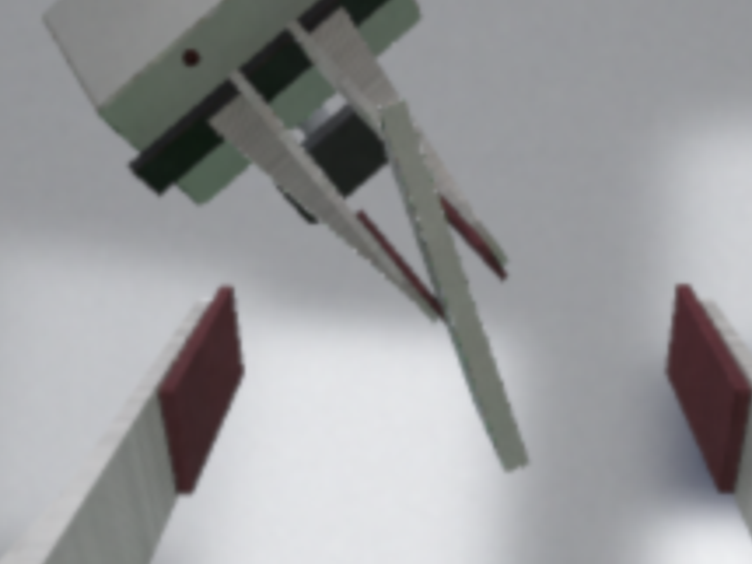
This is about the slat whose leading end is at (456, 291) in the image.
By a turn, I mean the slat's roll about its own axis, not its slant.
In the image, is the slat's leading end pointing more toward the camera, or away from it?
Toward
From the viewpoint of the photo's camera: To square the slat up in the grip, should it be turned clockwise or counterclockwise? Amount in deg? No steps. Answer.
Counterclockwise, 21°
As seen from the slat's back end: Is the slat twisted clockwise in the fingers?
No
